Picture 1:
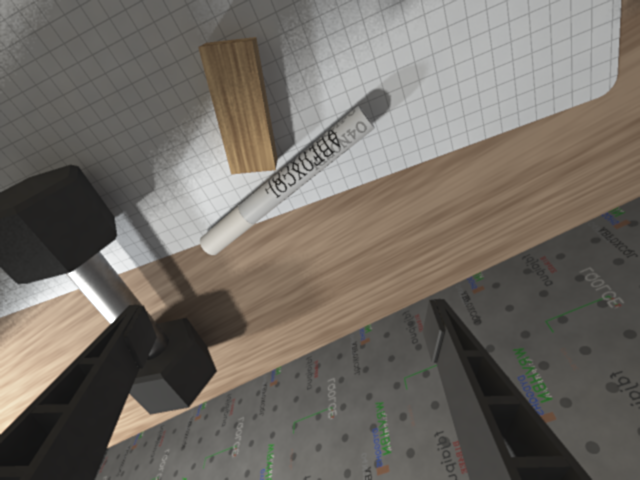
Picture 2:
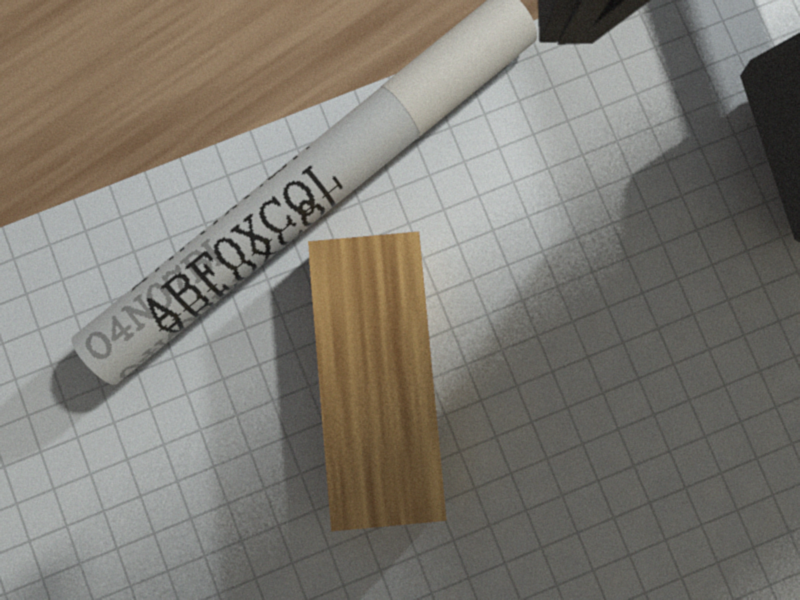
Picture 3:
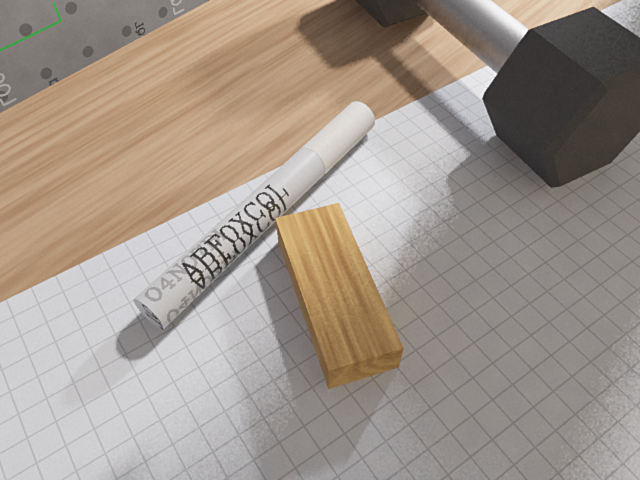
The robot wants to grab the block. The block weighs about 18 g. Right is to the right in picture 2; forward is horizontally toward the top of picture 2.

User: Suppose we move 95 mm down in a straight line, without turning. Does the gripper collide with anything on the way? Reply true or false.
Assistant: false
